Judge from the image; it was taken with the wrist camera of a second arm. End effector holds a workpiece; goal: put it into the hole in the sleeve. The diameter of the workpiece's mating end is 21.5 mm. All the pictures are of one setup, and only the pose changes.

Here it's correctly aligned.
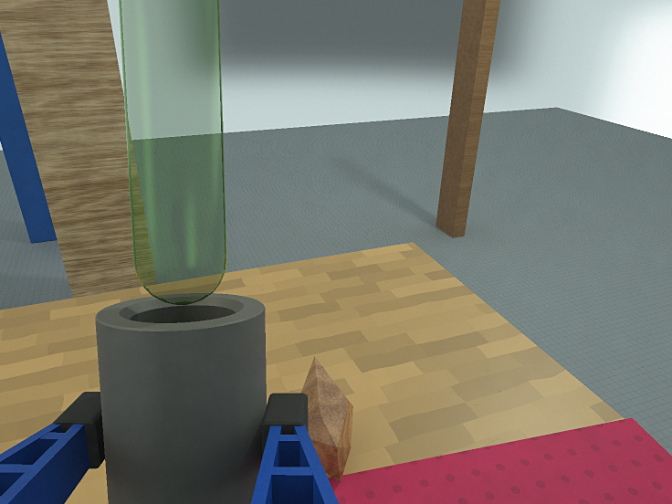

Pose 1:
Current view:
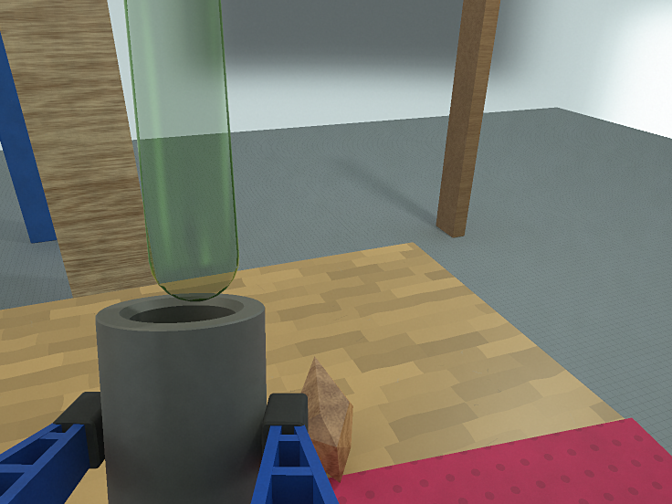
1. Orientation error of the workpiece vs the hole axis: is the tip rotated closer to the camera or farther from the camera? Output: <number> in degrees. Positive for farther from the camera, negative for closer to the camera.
-2.1

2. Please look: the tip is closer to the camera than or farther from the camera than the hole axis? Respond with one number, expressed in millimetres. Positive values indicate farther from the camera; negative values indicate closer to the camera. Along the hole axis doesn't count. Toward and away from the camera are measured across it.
+1
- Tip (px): x=198, y=300
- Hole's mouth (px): x=183, y=308

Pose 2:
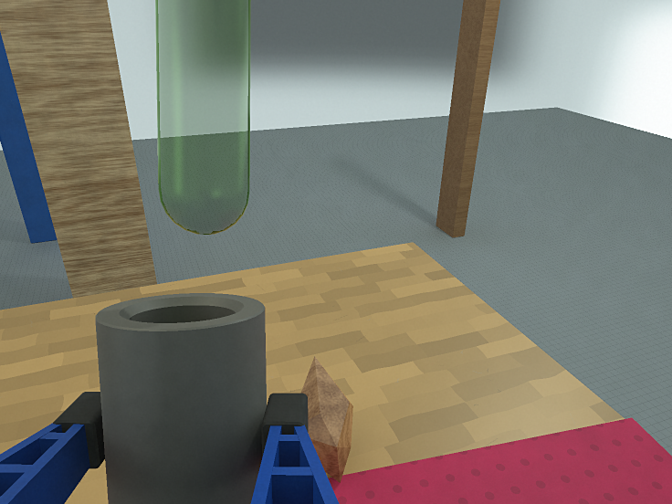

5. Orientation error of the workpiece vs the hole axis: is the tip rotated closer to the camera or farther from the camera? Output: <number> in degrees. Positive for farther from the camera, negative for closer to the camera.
-1.6

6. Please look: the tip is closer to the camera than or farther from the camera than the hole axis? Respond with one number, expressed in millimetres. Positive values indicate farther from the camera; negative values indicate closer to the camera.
+2
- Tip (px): x=205, y=234
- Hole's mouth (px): x=183, y=308

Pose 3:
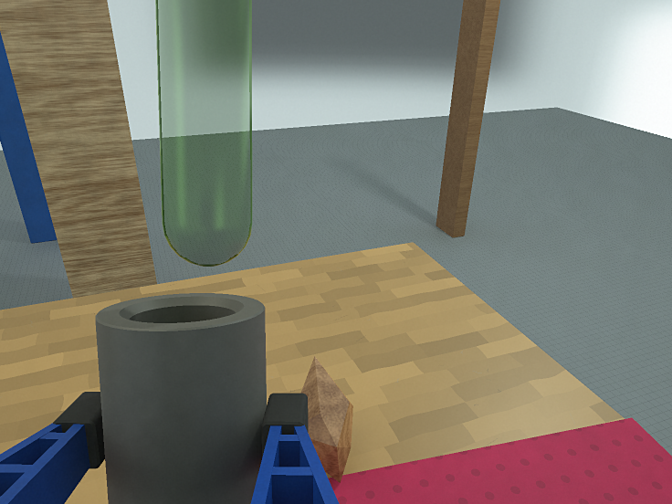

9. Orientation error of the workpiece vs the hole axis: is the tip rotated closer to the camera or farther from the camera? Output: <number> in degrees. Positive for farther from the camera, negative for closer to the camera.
+0.6

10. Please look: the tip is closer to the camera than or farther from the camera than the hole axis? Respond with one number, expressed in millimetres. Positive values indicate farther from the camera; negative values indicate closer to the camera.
+3
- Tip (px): x=208, y=265
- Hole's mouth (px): x=183, y=308

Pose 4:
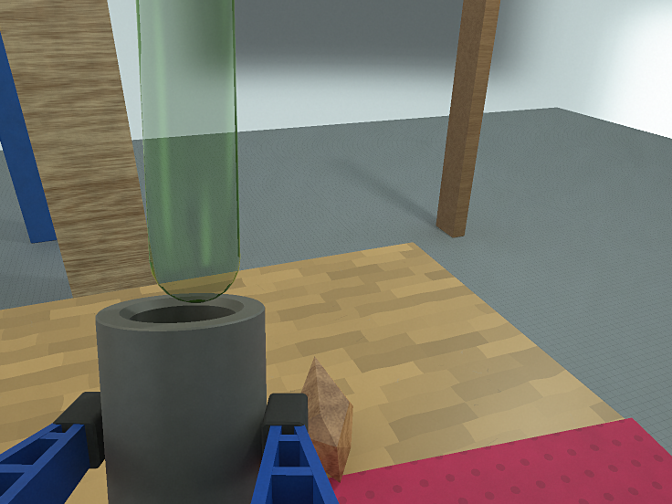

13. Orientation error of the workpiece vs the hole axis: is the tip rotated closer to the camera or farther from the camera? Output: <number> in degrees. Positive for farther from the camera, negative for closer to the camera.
+0.2

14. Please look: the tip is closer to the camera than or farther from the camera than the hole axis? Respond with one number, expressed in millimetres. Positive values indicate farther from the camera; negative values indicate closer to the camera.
+1
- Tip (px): x=197, y=301
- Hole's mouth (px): x=183, y=308

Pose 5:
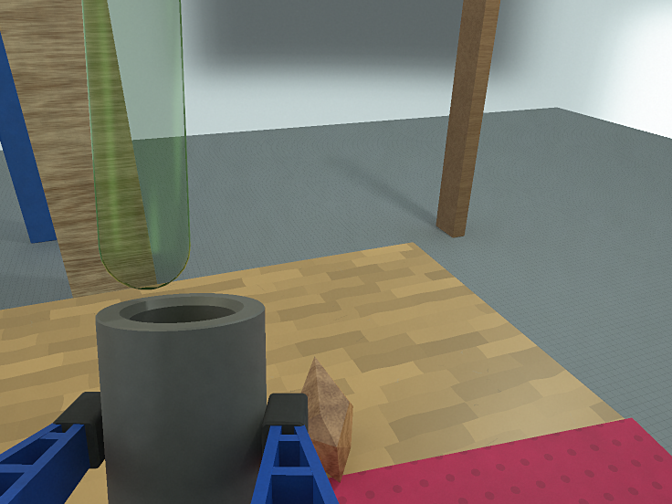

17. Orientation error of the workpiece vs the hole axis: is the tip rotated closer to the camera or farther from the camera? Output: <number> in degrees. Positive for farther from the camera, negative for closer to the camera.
0.0

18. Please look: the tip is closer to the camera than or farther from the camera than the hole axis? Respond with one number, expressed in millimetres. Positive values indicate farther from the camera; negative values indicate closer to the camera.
+7
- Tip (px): x=148, y=288
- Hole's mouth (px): x=183, y=308

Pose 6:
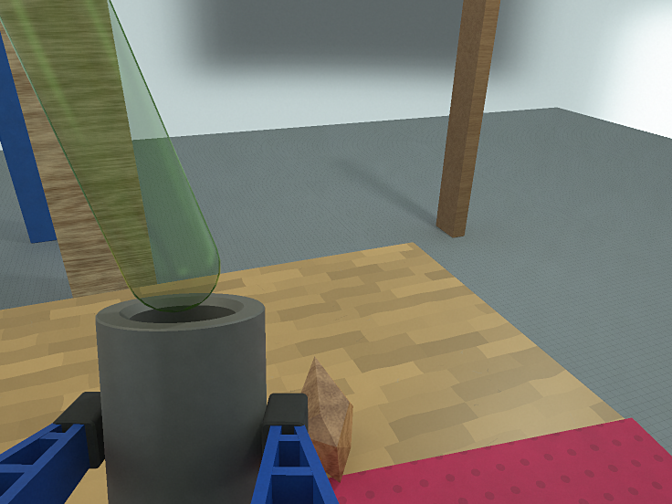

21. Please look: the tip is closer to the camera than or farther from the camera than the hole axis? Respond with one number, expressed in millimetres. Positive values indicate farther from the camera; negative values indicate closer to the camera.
-6
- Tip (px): x=191, y=307
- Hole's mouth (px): x=183, y=308

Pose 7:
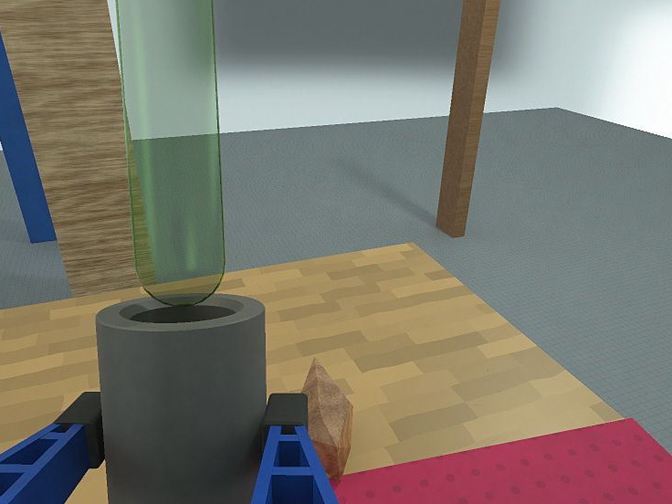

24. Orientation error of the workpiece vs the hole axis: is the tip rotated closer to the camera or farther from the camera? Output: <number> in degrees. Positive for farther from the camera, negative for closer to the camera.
-1.4

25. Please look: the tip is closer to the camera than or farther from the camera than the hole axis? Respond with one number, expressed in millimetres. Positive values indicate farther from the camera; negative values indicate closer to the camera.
+2
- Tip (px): x=183, y=305
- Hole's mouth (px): x=183, y=308
